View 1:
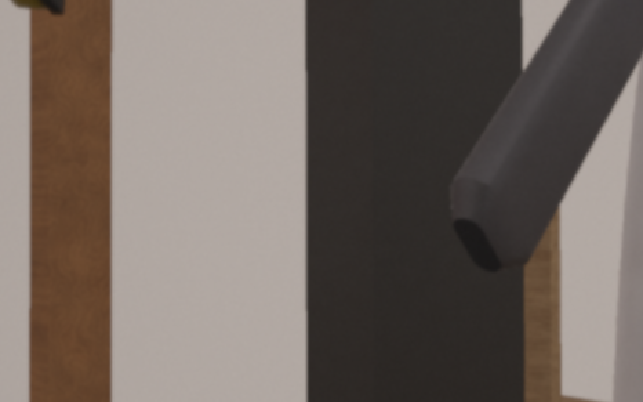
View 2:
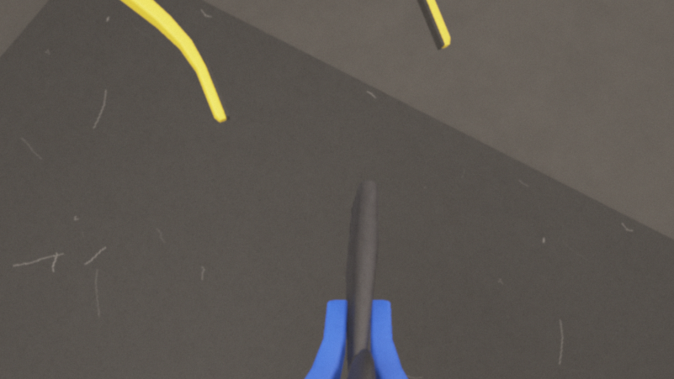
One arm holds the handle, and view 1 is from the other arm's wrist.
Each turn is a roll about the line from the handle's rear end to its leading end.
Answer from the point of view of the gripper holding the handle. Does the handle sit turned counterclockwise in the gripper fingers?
No

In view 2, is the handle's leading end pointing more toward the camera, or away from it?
Away
